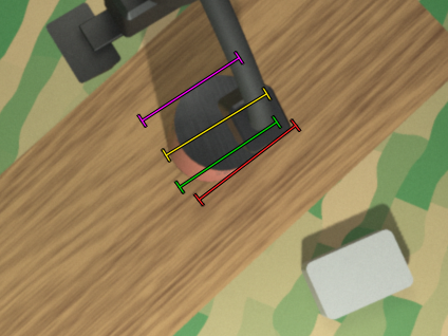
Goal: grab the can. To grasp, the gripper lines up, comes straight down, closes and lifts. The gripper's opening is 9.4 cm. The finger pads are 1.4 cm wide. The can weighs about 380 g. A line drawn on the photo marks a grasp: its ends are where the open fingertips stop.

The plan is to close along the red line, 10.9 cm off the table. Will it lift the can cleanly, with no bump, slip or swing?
No
